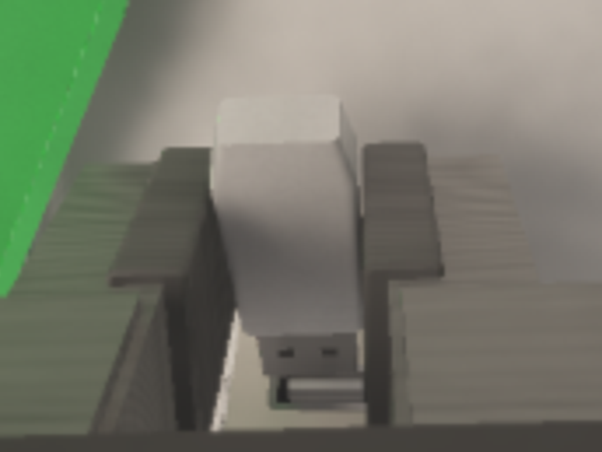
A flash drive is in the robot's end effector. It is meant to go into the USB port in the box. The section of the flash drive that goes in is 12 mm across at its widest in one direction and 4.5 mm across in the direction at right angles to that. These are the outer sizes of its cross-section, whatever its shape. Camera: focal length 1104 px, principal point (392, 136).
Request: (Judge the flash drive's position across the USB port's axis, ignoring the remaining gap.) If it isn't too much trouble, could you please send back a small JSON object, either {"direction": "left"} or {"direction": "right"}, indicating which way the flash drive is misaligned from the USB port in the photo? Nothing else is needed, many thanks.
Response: {"direction": "left"}

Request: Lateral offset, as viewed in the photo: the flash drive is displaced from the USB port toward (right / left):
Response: Left

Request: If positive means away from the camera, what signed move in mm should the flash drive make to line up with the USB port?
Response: -2.3 mm

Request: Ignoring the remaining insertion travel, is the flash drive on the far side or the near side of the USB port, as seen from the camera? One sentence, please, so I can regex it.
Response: It is on the far side.

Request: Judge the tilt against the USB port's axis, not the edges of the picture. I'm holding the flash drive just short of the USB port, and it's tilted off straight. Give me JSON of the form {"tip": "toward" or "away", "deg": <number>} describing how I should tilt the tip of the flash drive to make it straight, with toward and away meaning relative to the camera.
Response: {"tip": "toward", "deg": 5}

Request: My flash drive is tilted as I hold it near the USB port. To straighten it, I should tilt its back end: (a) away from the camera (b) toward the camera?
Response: a

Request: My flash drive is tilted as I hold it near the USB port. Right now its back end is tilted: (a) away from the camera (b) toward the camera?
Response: b
